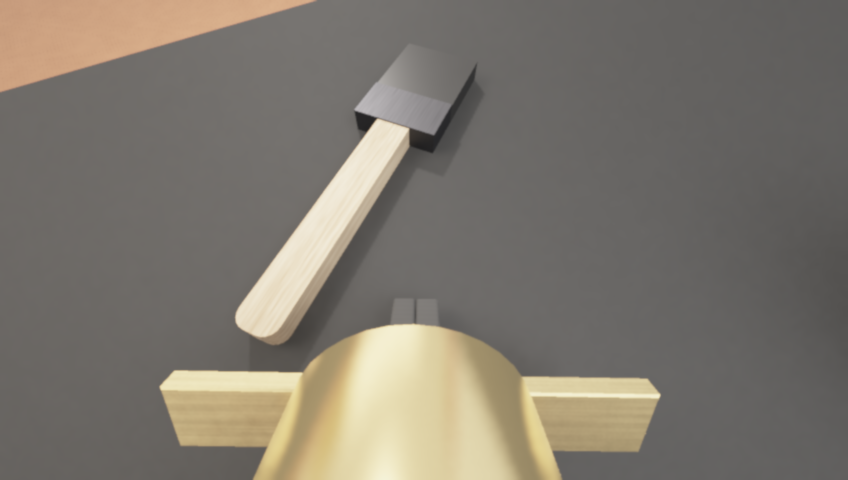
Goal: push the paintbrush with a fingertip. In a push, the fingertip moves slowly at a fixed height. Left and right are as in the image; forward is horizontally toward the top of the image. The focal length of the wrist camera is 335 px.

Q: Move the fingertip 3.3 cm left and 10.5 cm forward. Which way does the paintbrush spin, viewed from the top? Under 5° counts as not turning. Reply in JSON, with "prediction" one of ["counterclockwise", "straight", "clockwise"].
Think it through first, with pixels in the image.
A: The push goes from (415, 308) to (358, 121).
In the image, it goes mostly up.
The center of mass is at (390, 136).
The push's line passes left of the center of mass.
Pushing up, left of the center of mass, turns it clockwise.
Answer: {"prediction": "clockwise"}
